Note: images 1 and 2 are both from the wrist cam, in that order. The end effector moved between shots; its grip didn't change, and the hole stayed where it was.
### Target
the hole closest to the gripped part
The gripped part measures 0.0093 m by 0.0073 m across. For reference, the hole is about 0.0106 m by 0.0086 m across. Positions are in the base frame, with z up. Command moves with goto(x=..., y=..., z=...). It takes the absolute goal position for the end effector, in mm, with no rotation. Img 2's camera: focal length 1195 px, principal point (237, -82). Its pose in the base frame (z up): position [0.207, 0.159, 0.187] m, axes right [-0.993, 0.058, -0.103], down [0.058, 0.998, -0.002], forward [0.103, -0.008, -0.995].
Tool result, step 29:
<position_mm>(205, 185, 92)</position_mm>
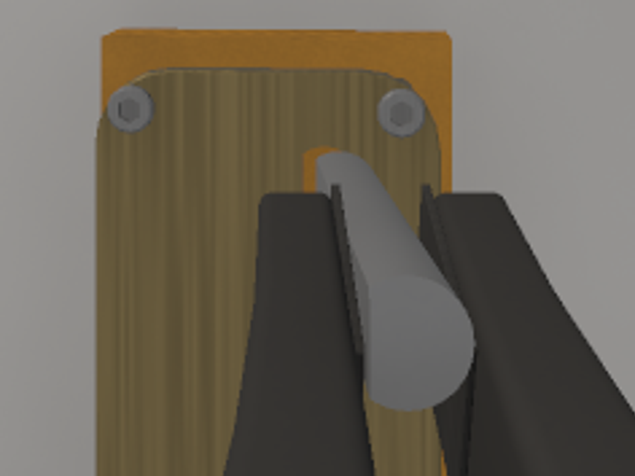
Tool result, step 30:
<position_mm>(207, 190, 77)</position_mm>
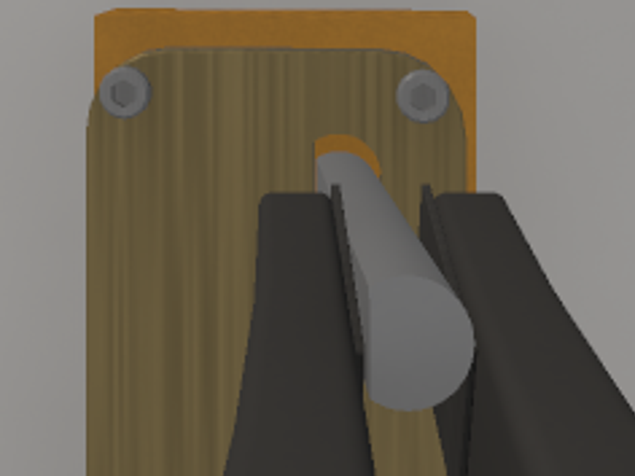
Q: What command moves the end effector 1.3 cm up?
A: goto(x=207, y=190, z=90)
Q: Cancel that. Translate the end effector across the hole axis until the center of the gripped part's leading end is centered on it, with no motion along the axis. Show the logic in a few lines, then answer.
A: Now at (207, 190, 77)
Move by (0, 1, 0)
x: 207 + 0 = 207
y: 190 + 1 = 191
z: 77 + 0 = 77
So: goto(x=207, y=191, z=77)
